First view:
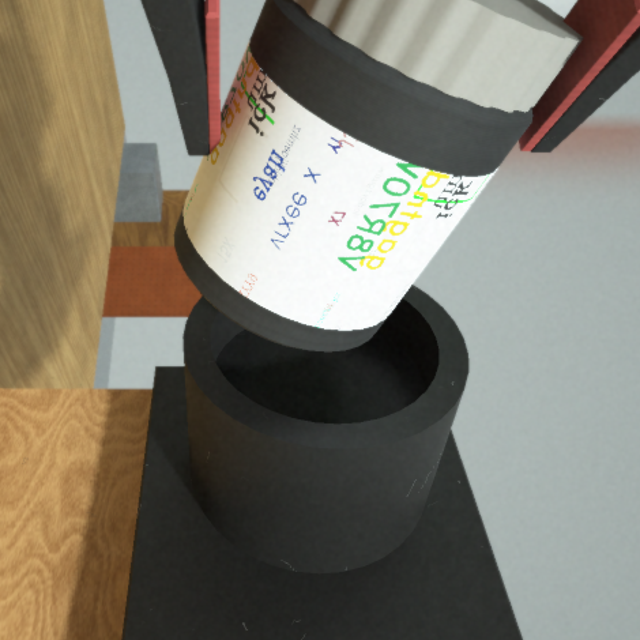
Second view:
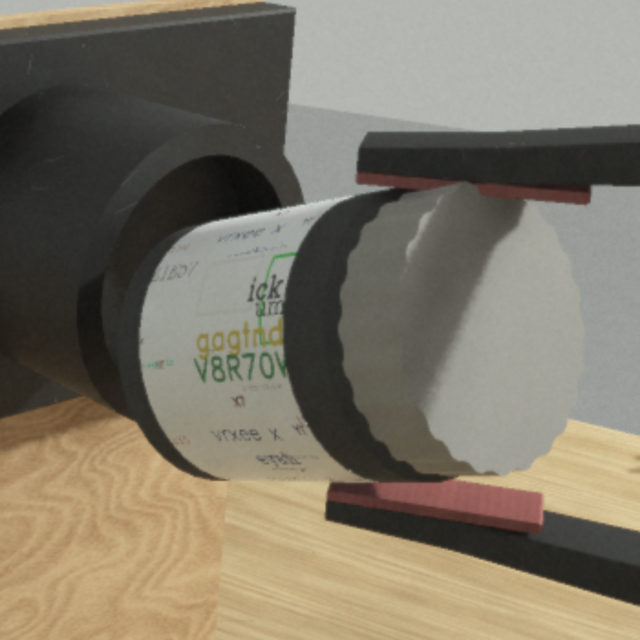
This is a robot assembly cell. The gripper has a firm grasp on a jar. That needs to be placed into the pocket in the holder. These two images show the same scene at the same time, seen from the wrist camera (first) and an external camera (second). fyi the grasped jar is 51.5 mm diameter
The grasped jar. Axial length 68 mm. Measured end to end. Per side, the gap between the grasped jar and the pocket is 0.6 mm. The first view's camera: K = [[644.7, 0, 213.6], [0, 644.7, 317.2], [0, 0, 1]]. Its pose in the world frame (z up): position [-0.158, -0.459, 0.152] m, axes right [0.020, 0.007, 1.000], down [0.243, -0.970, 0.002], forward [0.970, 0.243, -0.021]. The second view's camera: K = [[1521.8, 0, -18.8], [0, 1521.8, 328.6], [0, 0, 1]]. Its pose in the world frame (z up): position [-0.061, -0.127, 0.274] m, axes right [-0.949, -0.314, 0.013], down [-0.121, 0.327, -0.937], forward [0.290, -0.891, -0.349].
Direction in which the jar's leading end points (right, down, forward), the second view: [-0.57, 0.07, 0.82]
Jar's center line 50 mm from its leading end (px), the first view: (390, 71)
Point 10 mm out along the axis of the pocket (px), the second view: (232, 291)
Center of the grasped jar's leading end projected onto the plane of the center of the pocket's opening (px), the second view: (167, 334)
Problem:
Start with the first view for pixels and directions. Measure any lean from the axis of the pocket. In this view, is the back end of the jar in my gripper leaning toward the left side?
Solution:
No
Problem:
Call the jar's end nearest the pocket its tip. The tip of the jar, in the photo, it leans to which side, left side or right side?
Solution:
left
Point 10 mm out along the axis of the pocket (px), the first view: (326, 304)
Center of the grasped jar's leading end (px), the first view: (277, 274)
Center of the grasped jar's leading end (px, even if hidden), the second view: (209, 352)
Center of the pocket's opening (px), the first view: (322, 337)
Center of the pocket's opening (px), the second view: (198, 278)
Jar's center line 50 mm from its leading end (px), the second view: (406, 335)
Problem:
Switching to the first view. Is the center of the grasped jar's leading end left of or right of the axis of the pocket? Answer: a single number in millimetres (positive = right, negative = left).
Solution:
-11.8
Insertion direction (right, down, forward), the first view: [0.01, 0.77, 0.64]
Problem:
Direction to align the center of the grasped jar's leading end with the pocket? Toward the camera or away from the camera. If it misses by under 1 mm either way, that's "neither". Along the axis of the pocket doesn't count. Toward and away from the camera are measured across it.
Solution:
Toward
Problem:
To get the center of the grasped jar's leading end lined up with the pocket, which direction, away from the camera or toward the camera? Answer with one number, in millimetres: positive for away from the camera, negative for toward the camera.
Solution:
-6.2
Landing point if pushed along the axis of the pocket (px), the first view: (274, 315)
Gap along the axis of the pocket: 12.5 mm
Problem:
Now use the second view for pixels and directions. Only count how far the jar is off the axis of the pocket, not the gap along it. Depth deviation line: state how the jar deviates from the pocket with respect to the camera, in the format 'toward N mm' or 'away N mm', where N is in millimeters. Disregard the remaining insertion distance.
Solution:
toward 2.1 mm
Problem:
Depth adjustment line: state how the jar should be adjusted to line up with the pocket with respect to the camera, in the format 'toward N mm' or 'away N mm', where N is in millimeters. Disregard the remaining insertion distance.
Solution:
away 2.1 mm
